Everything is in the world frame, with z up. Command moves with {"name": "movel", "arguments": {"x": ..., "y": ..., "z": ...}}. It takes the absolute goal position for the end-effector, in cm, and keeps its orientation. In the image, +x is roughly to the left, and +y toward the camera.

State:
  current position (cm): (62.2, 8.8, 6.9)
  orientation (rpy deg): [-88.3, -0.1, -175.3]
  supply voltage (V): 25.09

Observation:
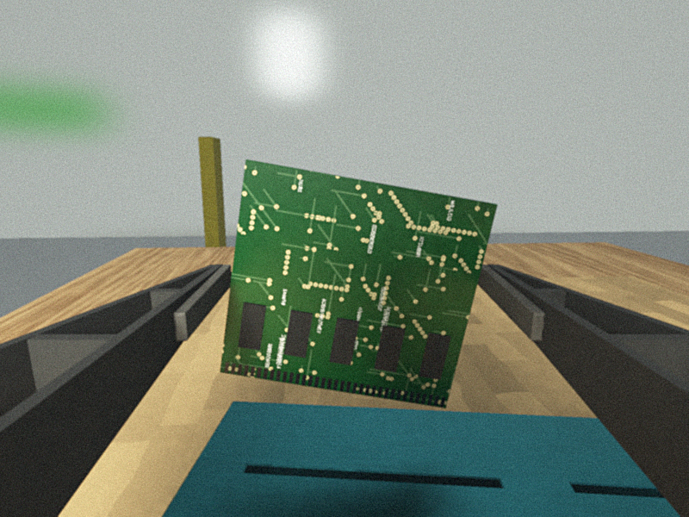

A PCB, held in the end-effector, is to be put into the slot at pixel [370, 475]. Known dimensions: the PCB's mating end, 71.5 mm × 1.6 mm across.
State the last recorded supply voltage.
25.09 V
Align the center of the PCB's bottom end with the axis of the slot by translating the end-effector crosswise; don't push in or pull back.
{"name": "movel", "arguments": {"x": 61.0, "y": 10.3, "z": 6.9}}
